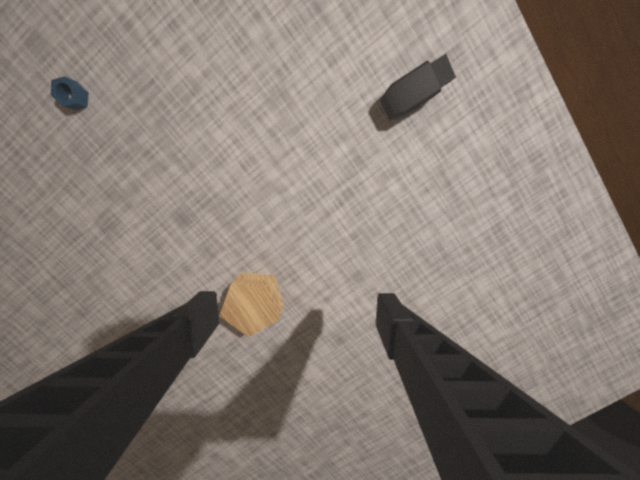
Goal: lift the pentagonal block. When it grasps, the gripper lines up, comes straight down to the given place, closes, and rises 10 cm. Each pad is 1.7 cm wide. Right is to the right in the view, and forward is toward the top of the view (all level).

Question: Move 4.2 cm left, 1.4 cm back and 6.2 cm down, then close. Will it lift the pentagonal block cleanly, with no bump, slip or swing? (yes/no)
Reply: yes

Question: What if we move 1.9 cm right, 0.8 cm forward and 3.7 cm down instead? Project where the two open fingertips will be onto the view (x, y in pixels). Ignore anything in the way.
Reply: (268, 269) and (392, 271)

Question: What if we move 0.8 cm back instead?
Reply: (219, 321) and (375, 323)

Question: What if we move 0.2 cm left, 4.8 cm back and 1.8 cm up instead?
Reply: (207, 413) and (374, 415)
